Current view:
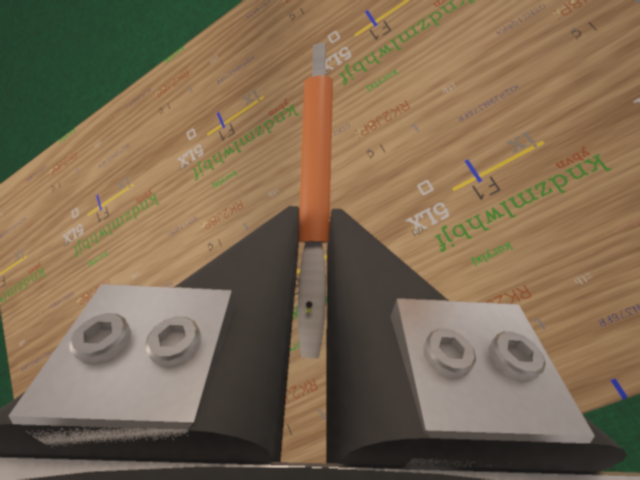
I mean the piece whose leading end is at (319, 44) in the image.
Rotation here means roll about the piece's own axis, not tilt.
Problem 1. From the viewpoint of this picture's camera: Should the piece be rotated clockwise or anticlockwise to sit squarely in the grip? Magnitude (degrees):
19° clockwise
